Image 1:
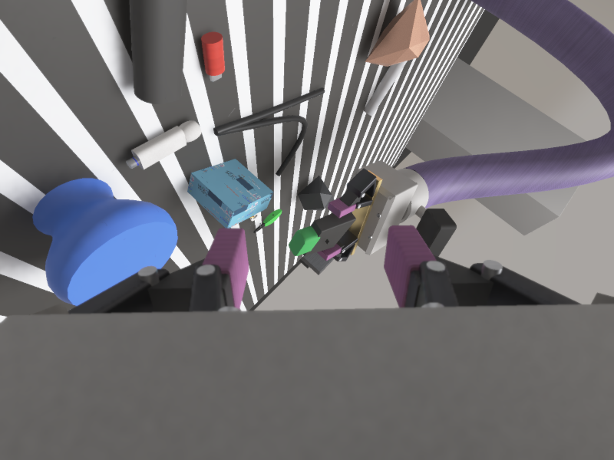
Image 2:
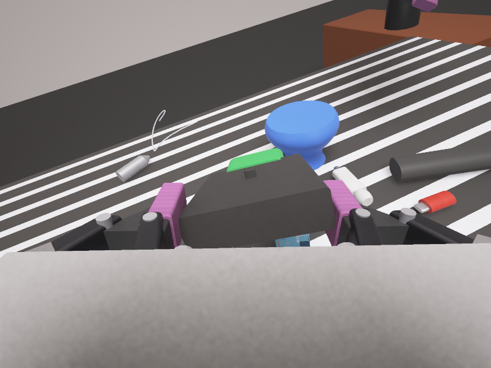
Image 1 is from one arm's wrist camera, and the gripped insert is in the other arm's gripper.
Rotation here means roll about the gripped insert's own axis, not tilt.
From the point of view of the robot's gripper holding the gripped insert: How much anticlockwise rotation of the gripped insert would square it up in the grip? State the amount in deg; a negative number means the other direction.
-15

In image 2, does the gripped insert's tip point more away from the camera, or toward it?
Away

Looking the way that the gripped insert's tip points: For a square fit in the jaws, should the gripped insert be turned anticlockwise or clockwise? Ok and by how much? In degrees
15° clockwise

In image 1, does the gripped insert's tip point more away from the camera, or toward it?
Toward
